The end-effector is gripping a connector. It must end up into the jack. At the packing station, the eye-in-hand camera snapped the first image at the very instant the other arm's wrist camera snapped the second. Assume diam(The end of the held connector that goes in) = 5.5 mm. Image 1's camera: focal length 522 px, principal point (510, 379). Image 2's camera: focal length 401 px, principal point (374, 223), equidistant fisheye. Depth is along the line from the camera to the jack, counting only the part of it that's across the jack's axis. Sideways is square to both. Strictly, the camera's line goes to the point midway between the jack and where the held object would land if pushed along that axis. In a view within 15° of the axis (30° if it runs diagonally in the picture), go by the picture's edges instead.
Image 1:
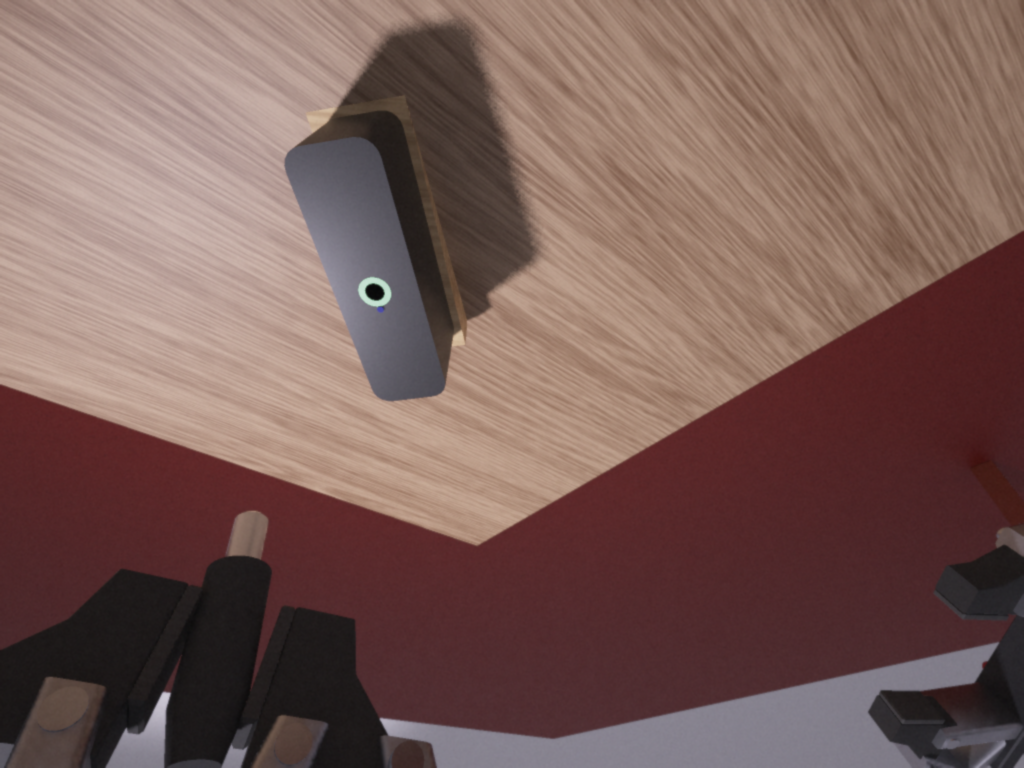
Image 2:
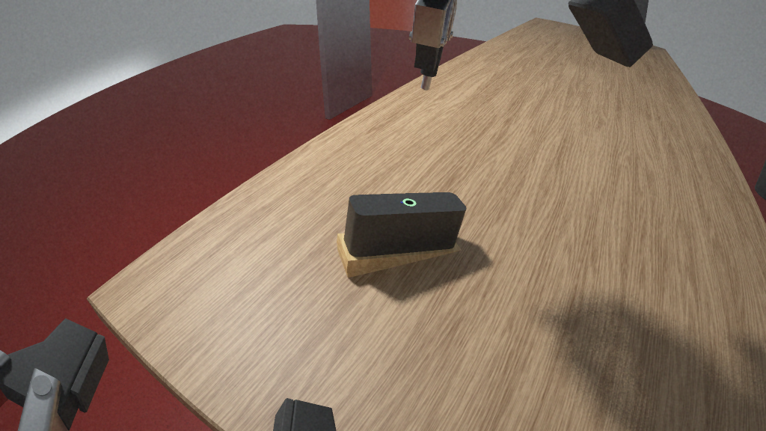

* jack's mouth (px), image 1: (374, 292)
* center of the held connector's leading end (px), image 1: (252, 517)
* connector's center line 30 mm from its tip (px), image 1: (209, 698)
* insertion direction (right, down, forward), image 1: [0.00, -0.60, 0.80]
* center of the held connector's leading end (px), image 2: (424, 89)
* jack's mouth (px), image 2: (409, 202)
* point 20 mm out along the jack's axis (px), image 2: (415, 177)
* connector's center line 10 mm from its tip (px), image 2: (428, 74)
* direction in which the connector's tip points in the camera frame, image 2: [-0.14, 0.70, 0.70]
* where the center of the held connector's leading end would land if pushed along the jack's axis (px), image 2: (402, 197)
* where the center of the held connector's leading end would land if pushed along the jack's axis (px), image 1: (355, 303)
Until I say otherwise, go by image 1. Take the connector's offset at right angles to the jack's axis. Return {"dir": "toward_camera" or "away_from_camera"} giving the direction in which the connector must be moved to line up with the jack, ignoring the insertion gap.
{"dir": "toward_camera"}
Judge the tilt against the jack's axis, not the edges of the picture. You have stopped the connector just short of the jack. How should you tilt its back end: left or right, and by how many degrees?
Left, 10.1°
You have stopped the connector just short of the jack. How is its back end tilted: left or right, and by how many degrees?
Right, 10.1°
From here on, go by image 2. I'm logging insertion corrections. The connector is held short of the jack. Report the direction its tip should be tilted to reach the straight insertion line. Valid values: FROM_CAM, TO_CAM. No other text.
TO_CAM
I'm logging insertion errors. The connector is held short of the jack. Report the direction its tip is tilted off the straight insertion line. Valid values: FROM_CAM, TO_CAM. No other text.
FROM_CAM
